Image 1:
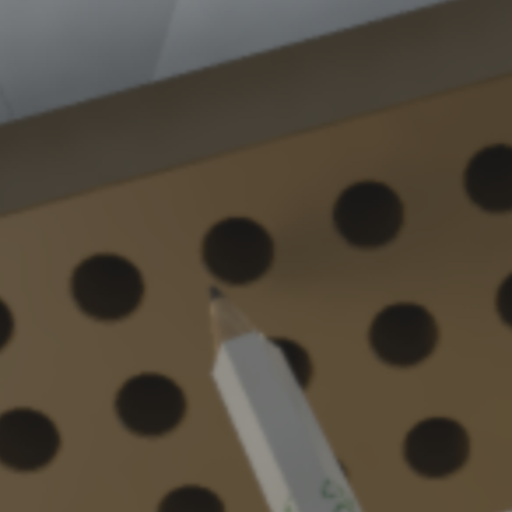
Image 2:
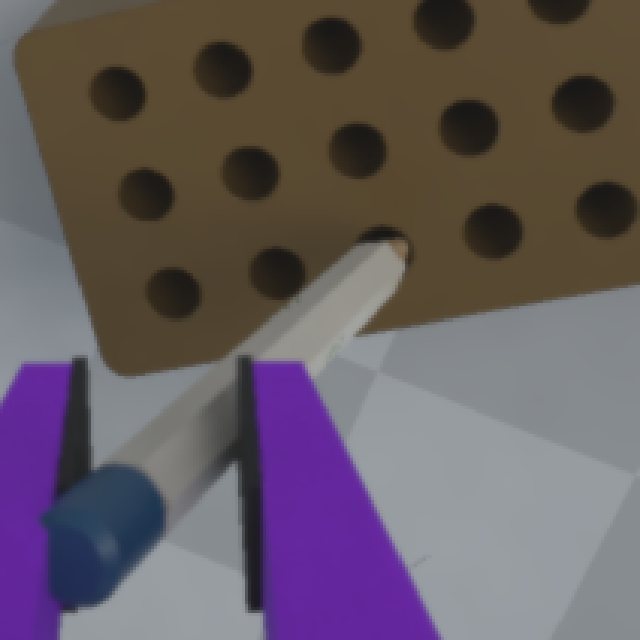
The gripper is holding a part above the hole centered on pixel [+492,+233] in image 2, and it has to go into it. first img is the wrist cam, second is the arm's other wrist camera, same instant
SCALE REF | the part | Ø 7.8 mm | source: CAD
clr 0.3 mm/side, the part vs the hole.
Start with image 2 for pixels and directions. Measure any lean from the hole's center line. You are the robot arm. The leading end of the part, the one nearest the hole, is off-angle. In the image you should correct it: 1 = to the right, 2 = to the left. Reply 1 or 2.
2

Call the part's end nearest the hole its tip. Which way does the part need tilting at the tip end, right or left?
Left

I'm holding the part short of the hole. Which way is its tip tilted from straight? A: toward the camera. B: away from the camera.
B

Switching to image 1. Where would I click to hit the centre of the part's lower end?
(212, 288)

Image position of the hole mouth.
(107, 288)

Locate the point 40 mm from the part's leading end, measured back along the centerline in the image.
(302, 481)

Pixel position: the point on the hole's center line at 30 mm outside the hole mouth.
(80, 393)

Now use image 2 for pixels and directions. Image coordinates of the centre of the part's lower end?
(405, 240)

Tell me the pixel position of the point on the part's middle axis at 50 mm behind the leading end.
(303, 337)

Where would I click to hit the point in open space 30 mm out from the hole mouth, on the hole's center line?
(510, 325)

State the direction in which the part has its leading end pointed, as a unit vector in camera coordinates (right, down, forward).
[0.39, -0.08, 0.92]

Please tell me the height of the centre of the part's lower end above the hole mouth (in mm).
2.7 mm

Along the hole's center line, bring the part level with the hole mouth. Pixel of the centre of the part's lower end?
(405, 233)

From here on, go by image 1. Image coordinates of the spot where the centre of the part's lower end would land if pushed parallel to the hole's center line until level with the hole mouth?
(213, 280)

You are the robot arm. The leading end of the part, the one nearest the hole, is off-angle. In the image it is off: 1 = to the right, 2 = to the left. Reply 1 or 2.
2

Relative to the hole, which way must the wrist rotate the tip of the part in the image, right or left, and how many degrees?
Right, 16 degrees
